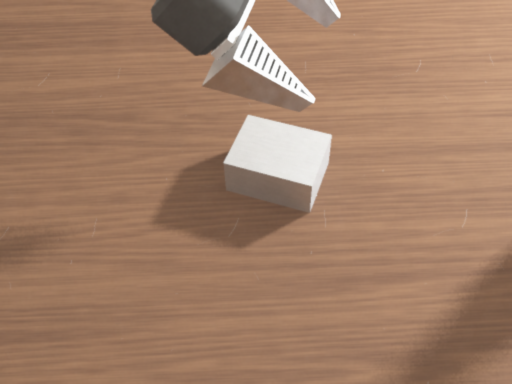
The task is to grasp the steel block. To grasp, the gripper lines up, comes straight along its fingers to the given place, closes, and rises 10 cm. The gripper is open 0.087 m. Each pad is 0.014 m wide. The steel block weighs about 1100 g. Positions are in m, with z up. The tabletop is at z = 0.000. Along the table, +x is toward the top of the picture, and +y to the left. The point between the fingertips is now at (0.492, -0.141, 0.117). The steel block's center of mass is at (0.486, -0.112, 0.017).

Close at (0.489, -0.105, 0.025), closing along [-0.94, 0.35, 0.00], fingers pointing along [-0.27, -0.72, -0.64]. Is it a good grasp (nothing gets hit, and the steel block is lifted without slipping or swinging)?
Yes.
